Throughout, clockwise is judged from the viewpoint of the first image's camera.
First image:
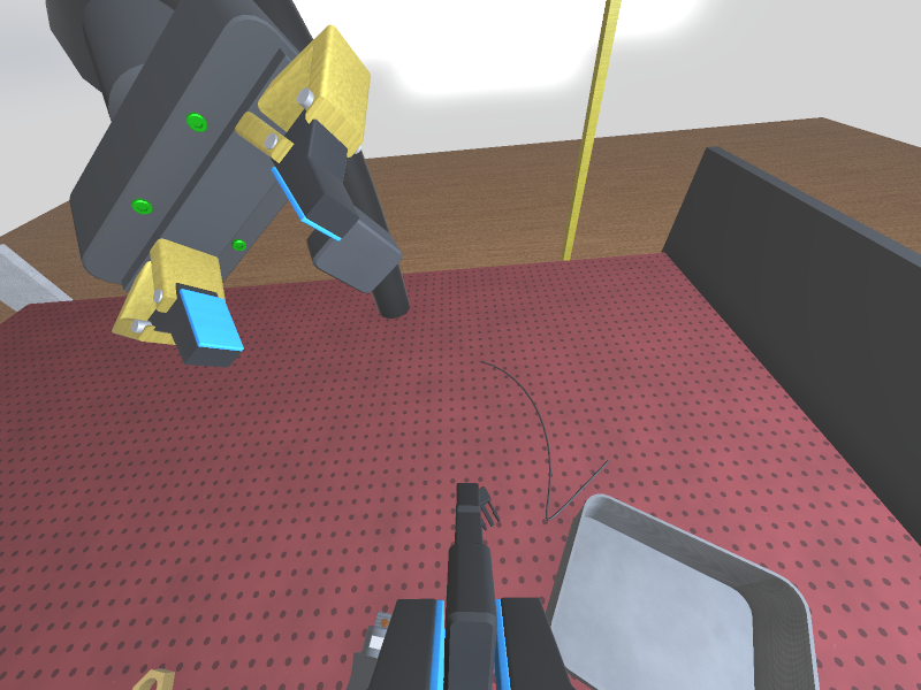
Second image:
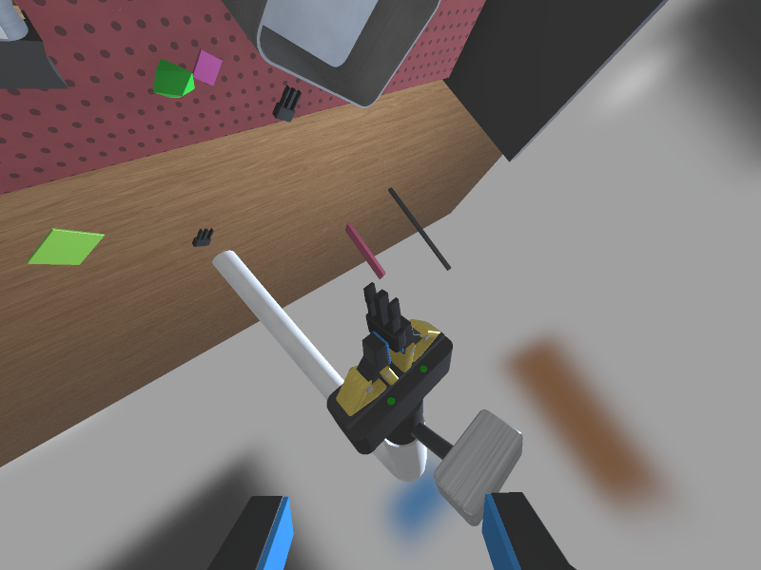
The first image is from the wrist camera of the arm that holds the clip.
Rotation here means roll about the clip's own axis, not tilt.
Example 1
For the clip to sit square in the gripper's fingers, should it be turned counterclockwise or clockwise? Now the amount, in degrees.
Counterclockwise, 3 degrees

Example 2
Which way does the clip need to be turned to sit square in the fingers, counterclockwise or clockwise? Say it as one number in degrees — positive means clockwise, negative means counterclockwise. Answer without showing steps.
-3
